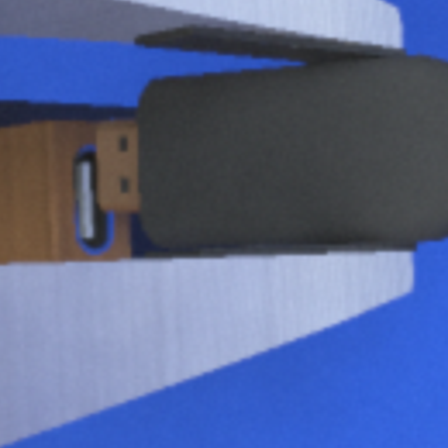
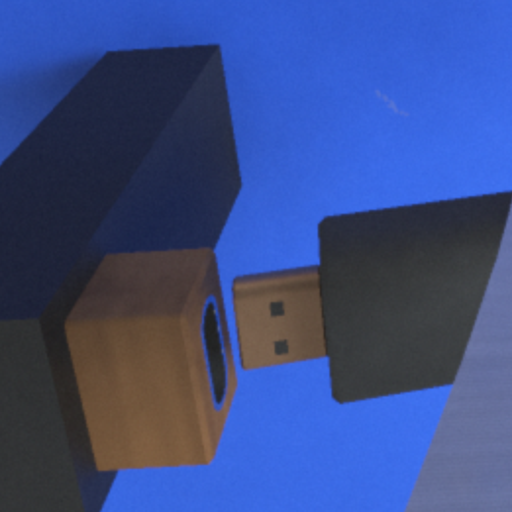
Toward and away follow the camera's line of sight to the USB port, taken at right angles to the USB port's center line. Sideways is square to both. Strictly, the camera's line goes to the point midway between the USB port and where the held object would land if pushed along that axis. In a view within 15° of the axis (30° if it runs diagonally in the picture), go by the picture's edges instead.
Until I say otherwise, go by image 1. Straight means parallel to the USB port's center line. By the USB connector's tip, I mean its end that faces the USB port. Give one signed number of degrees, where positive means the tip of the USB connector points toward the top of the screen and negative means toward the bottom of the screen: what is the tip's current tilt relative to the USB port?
3

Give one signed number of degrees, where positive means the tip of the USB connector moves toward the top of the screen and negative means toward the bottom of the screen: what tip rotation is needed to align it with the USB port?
-3

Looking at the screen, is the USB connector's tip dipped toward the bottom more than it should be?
No

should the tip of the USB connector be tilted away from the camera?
yes

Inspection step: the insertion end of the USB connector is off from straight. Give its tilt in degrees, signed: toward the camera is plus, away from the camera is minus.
10°

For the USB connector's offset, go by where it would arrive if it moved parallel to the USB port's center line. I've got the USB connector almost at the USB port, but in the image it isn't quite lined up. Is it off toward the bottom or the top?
top
